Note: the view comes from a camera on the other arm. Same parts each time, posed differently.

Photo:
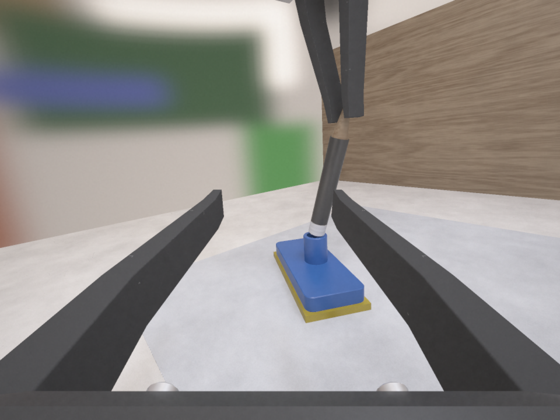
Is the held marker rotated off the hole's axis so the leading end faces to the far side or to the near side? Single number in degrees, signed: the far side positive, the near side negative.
9
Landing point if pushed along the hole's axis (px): (316, 235)

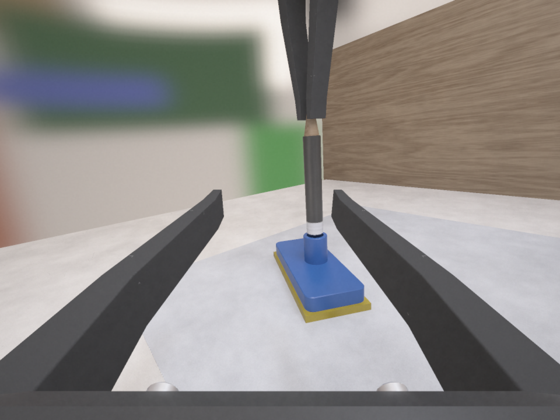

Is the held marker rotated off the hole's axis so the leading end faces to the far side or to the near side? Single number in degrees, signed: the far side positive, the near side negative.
0
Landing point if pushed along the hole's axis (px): (315, 234)

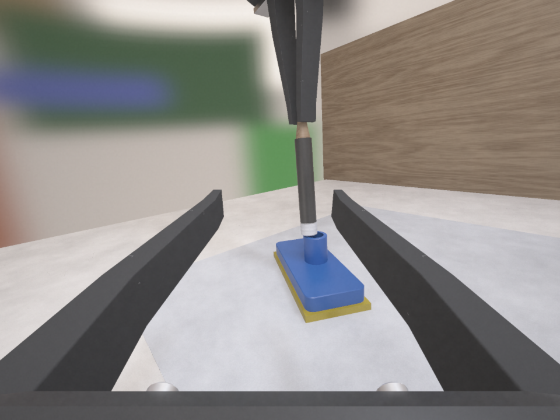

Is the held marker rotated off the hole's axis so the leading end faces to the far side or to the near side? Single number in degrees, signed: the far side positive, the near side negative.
-5
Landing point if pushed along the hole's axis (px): (309, 235)

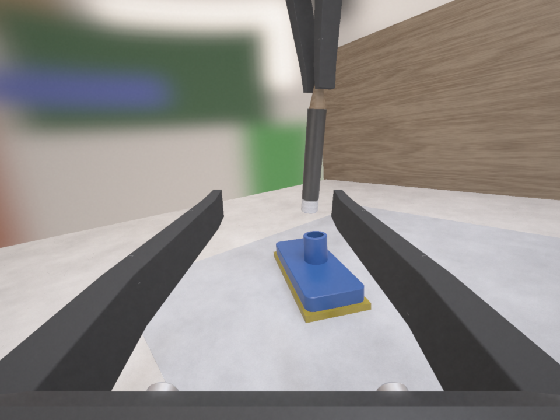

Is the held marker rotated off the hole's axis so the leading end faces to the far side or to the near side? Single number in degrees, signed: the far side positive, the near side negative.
6
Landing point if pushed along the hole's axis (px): (310, 234)

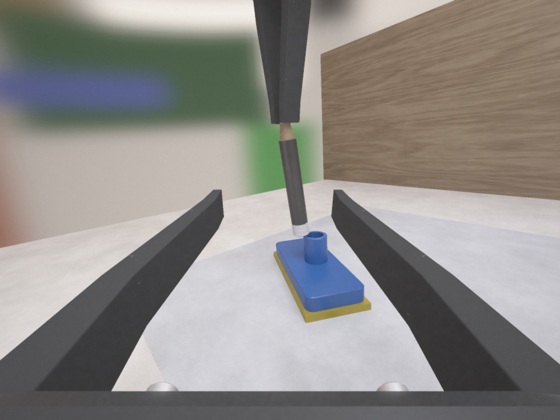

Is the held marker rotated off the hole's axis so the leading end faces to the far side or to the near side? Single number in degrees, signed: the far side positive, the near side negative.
4
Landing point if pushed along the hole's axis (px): (301, 234)

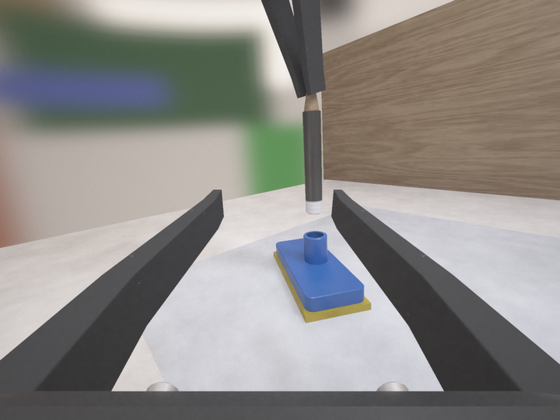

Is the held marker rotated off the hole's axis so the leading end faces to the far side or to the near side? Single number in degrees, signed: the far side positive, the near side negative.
0
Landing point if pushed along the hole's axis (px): (315, 234)

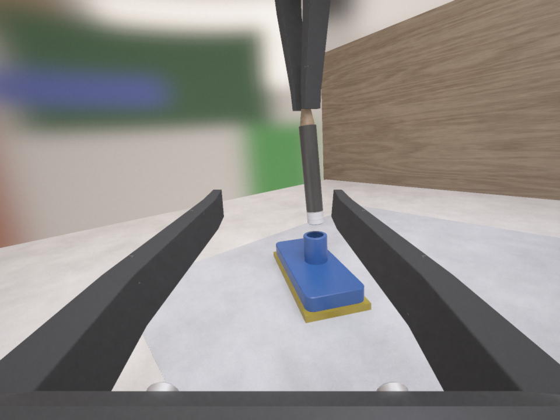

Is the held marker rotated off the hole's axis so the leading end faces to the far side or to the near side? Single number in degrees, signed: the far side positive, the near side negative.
-3
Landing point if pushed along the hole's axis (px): (316, 234)

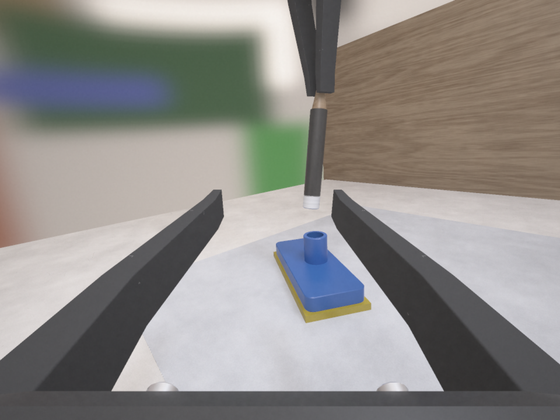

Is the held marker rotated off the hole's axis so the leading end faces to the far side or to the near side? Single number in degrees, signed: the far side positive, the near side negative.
-7
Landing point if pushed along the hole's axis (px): (311, 233)
